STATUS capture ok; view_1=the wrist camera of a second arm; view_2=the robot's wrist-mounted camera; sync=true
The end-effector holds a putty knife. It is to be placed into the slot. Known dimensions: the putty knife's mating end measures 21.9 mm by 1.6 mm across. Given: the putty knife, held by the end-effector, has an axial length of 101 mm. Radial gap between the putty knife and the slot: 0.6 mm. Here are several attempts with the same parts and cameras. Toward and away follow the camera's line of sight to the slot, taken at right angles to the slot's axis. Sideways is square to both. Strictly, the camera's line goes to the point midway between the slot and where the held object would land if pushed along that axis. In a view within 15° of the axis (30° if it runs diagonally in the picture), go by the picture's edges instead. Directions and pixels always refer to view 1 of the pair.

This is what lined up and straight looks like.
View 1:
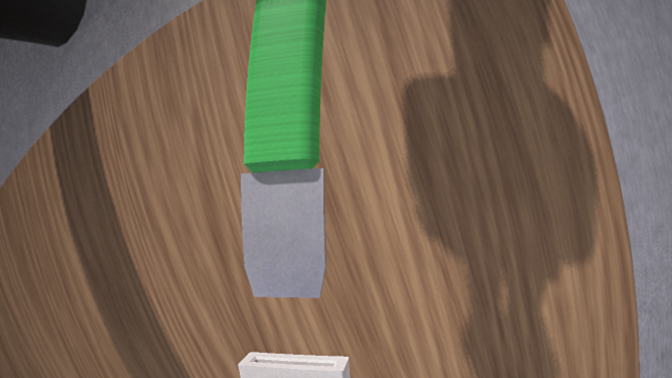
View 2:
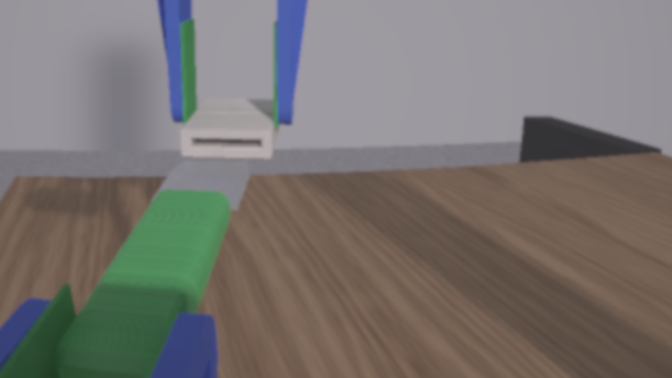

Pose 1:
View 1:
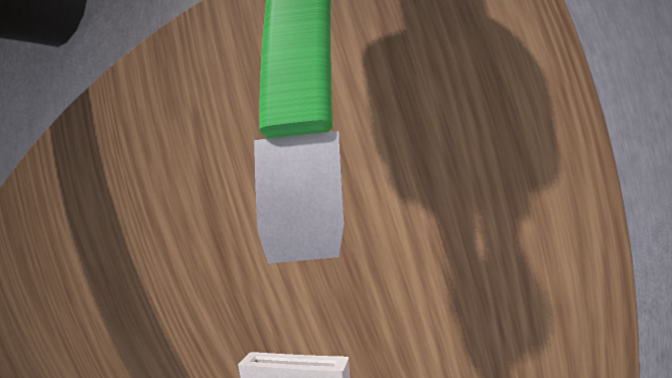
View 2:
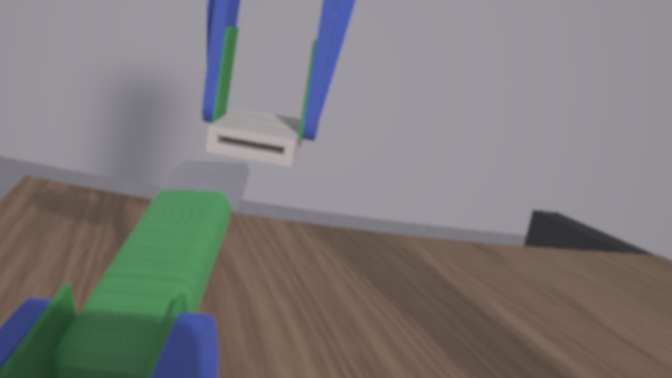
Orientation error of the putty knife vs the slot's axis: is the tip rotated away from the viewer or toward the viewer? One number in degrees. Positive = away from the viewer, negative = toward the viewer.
-7
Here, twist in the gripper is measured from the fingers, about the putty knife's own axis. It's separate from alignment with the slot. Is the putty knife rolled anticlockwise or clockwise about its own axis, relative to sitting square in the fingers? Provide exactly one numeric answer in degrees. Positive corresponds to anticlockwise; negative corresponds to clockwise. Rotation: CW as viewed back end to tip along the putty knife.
0
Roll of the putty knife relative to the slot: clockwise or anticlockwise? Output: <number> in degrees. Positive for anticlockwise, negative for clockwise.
+8
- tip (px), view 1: [303, 260]
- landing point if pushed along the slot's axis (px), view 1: [310, 361]

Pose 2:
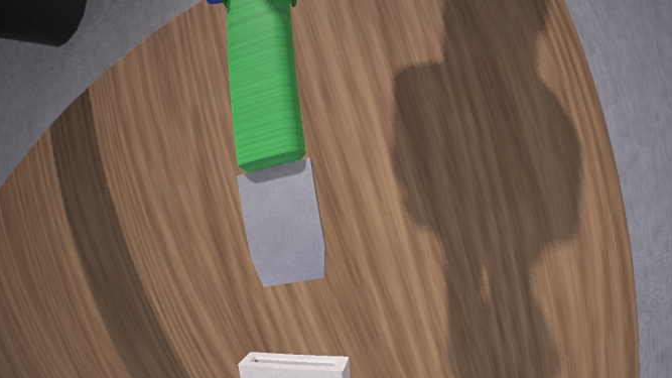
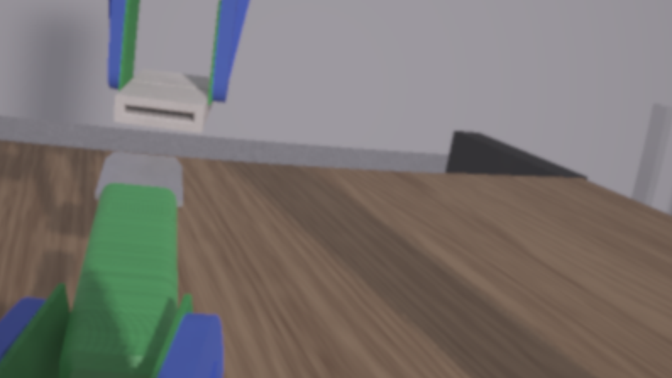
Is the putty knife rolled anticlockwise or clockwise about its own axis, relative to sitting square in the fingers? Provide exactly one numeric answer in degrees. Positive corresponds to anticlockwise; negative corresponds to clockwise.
-9
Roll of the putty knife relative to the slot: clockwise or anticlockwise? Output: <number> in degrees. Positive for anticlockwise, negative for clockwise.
-1
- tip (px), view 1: [293, 282]
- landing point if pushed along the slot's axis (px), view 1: [299, 351]

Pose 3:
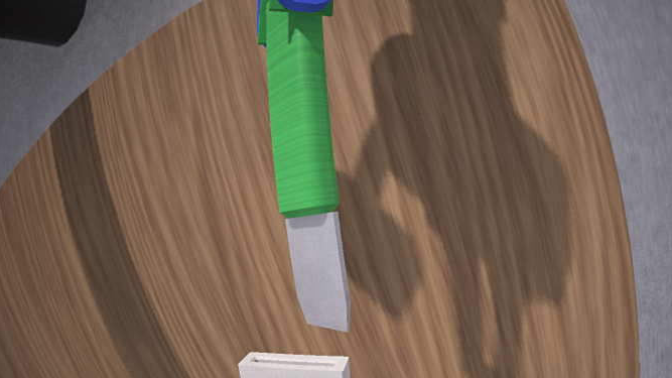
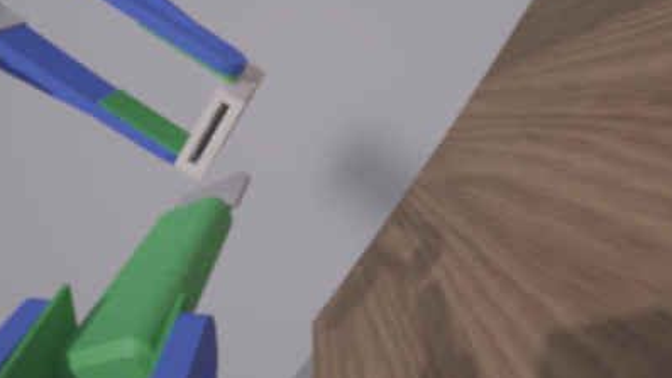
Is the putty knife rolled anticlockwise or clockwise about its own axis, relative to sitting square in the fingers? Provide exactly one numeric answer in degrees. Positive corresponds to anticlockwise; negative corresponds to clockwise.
+22
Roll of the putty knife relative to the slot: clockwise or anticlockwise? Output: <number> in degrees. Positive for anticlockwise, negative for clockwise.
-37
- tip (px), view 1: [326, 327]
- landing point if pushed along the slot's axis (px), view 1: [328, 348]
